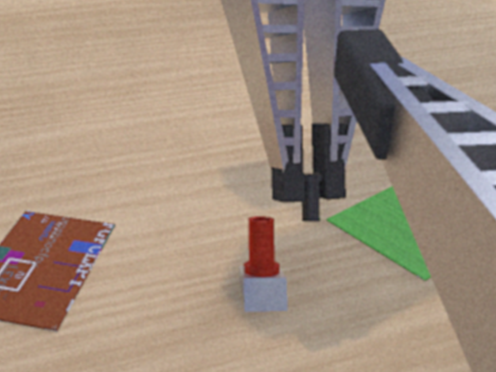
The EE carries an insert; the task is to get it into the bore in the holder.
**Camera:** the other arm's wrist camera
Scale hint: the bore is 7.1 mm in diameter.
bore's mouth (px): (261, 218)
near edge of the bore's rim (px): (260, 220)
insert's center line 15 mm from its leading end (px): (309, 178)
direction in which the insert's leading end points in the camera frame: [0.02, 1.00, -0.03]
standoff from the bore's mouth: 7.6 mm
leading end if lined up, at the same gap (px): (261, 200)
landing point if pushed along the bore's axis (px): (311, 242)
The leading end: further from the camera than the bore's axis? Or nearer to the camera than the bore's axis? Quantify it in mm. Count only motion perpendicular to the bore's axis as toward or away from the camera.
Hard to tell from this view: somewhere between 43.0 mm nearer and 32.0 mm nearer. I'd look again from closer, or from another side.
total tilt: 3°
